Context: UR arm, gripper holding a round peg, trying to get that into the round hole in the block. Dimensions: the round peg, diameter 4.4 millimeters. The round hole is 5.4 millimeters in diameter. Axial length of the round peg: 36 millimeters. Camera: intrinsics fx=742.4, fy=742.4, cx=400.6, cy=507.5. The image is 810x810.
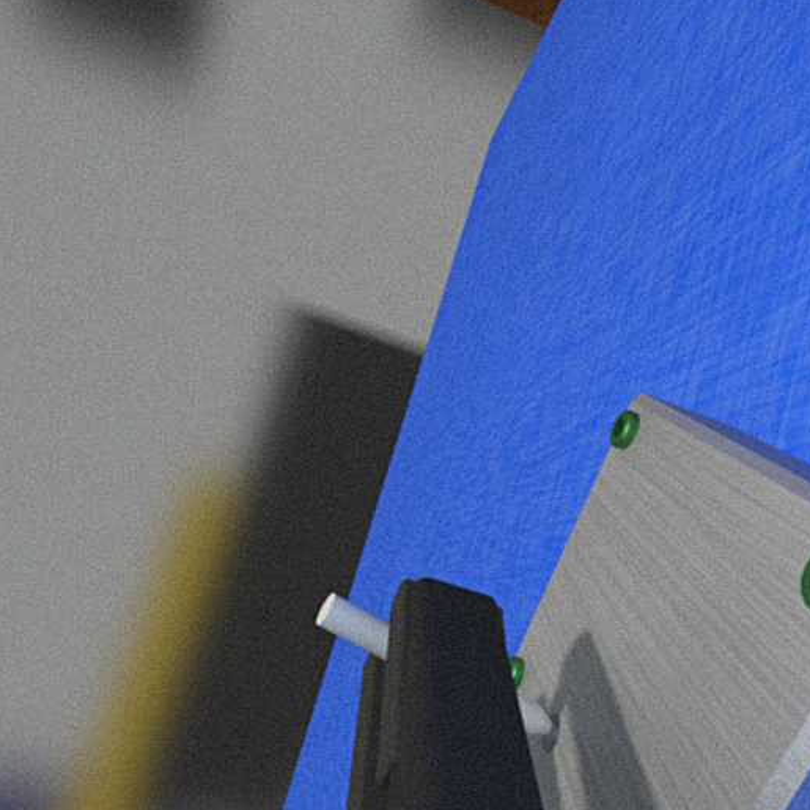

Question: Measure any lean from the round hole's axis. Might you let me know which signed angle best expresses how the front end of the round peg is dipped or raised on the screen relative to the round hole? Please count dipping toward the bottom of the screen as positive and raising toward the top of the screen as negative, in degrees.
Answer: +10°

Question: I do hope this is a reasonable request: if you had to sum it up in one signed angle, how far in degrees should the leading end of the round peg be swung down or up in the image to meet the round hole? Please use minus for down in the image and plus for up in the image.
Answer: +10°

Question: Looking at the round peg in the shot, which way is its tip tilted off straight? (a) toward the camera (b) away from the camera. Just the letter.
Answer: b

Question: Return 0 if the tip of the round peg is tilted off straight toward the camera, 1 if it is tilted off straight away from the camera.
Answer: 1

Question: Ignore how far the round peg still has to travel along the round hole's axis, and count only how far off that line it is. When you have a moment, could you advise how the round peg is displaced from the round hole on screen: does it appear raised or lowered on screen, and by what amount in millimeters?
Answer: Raised, 0.6 mm
